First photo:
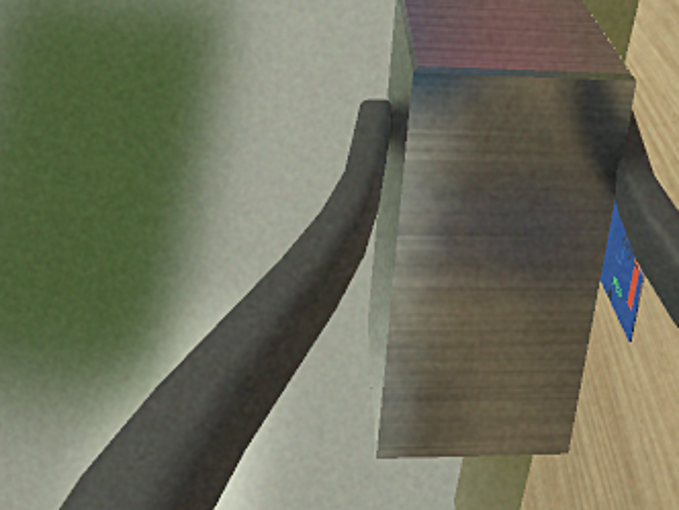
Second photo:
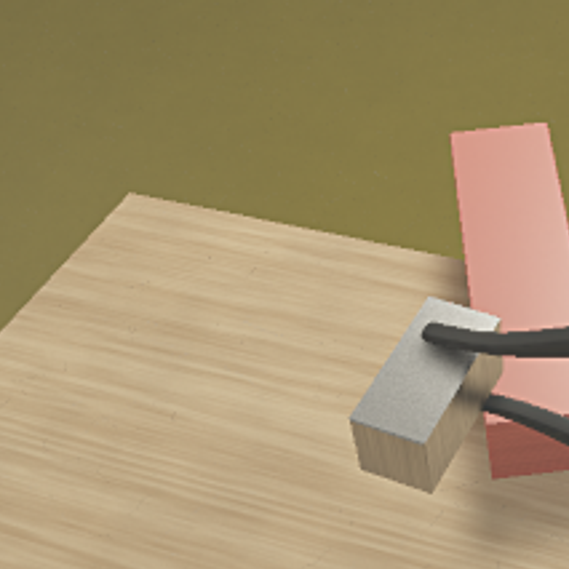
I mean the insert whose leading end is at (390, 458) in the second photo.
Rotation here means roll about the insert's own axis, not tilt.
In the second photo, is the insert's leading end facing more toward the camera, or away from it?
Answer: Toward
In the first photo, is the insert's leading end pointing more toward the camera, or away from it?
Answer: Away
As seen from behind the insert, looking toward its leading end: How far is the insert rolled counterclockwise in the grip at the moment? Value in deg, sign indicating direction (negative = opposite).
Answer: 8.3
